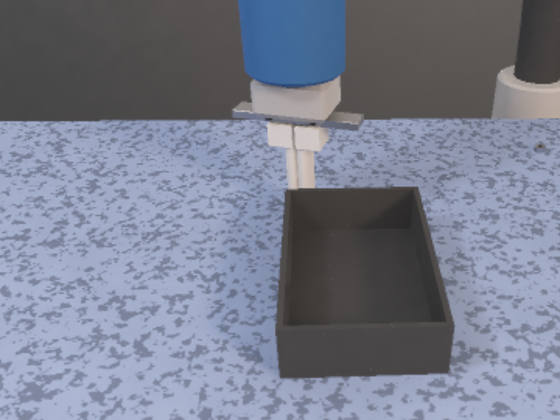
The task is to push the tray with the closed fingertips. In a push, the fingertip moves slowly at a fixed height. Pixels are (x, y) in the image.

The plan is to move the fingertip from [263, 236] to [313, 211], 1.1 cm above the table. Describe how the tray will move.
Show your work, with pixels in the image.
In the image, it goes mostly right.
The center of mass is at [357, 278].
The push's line passes above the center of mass.
Pushing right, above the center of mass, turns it clockwise.
Answer: It slides, and turns clockwise by about 15° (seen from above).
